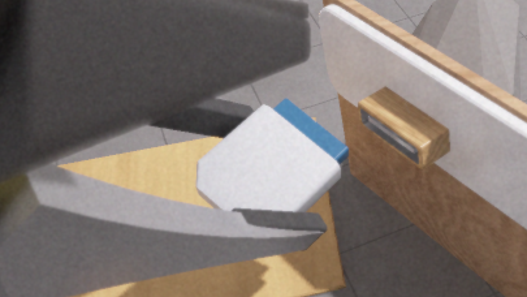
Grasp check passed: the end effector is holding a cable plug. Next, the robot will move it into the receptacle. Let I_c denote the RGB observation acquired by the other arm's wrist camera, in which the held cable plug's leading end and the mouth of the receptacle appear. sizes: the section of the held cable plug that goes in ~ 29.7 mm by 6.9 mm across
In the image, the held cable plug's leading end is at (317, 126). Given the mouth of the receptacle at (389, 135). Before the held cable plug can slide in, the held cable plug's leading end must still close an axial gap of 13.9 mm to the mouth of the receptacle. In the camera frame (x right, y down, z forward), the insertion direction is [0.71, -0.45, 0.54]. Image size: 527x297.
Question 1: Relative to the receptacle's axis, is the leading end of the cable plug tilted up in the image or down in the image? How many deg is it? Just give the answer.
Up, 11.6 degrees

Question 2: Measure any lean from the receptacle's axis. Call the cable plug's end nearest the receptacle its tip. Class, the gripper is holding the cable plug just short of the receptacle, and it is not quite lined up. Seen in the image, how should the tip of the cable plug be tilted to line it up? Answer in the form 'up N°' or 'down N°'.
down 11.6°

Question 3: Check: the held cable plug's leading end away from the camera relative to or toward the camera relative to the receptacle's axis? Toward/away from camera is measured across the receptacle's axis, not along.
Away

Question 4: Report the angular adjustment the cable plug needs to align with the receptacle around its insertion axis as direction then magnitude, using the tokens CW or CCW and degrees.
CCW 19.5

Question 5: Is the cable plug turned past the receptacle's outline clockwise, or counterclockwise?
clockwise

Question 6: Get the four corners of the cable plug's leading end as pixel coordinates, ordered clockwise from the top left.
(285, 96), (349, 148), (349, 157), (286, 106)

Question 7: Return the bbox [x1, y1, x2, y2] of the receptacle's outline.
[359, 107, 419, 165]

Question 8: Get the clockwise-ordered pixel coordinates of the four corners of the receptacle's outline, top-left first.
(359, 107), (417, 149), (419, 165), (362, 123)

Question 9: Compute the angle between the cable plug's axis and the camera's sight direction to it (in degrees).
71.0 degrees

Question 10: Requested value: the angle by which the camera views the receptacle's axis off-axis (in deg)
64.3 degrees

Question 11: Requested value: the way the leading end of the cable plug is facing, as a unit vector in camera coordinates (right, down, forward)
[0.61, -0.63, 0.48]

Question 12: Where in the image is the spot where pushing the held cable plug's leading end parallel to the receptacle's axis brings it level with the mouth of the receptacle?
(349, 107)

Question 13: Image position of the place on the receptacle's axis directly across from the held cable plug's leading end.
(356, 156)

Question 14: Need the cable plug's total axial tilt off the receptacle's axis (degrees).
12.0 degrees
